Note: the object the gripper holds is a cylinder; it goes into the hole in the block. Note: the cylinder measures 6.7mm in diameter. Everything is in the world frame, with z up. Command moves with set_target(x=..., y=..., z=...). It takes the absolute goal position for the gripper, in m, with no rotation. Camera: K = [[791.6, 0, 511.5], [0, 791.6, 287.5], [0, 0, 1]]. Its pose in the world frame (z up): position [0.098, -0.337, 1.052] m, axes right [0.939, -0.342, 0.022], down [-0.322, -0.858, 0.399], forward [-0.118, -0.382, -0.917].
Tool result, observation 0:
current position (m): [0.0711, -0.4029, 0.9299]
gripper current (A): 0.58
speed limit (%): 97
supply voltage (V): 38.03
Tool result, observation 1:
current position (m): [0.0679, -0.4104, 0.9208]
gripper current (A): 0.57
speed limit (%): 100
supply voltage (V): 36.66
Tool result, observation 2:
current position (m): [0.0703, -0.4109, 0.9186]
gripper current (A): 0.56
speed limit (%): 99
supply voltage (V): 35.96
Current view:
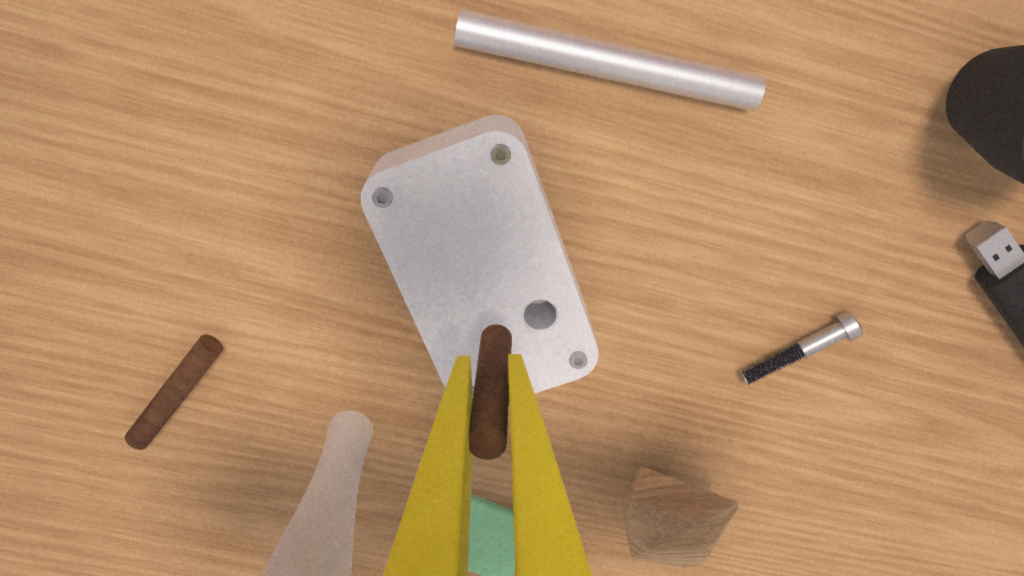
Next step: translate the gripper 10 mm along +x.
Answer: set_target(x=0.0803, y=-0.4109, z=0.9186)
